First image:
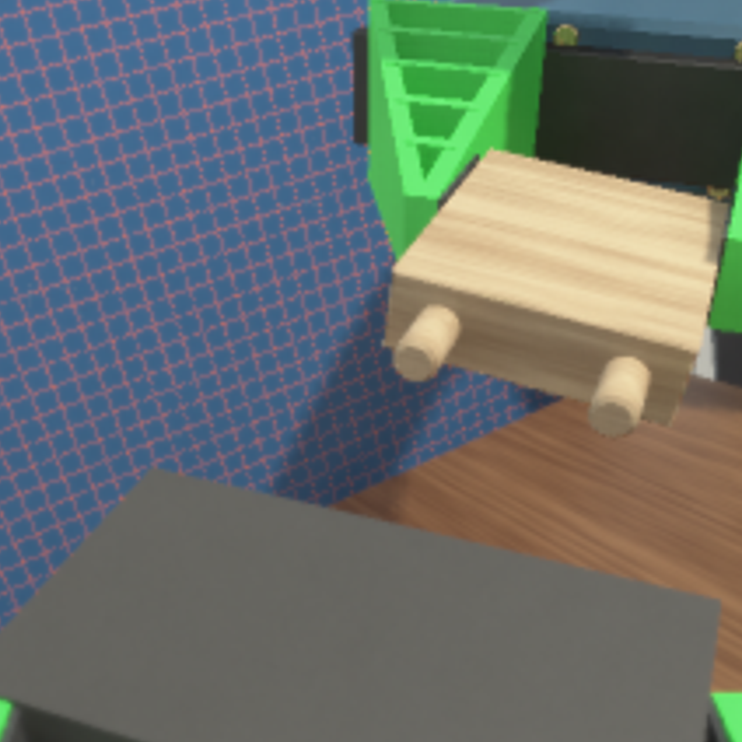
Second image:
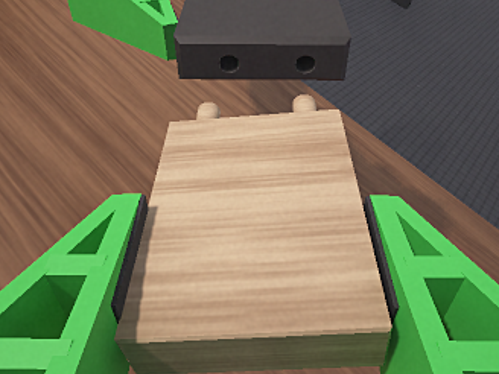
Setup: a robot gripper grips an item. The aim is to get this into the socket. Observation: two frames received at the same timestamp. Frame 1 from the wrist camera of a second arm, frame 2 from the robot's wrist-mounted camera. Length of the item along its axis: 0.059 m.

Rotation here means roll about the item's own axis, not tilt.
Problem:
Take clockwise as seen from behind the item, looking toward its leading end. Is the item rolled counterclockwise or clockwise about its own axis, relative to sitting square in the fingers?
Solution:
Counterclockwise
